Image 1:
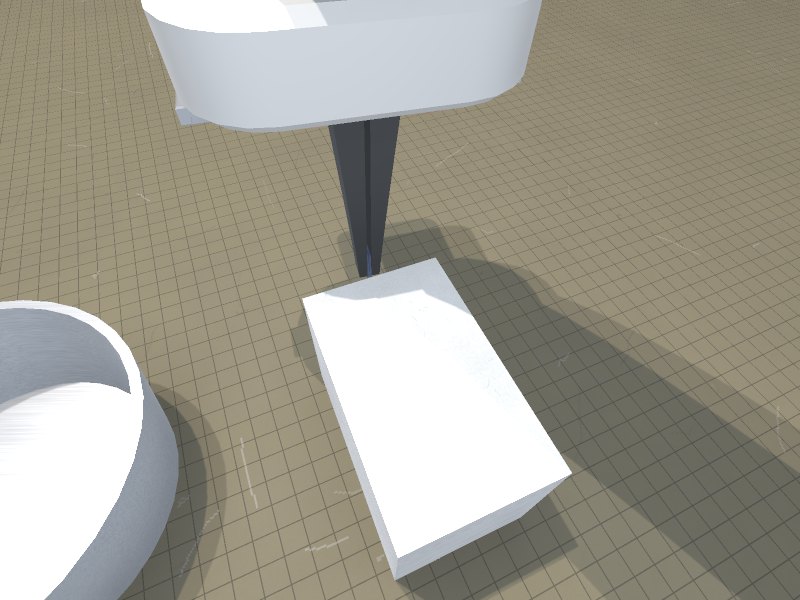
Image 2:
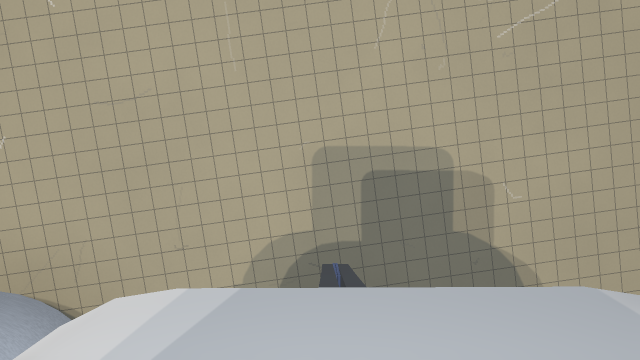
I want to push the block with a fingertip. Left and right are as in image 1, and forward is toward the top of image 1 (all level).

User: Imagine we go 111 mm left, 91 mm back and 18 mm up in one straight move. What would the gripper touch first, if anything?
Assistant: The pan
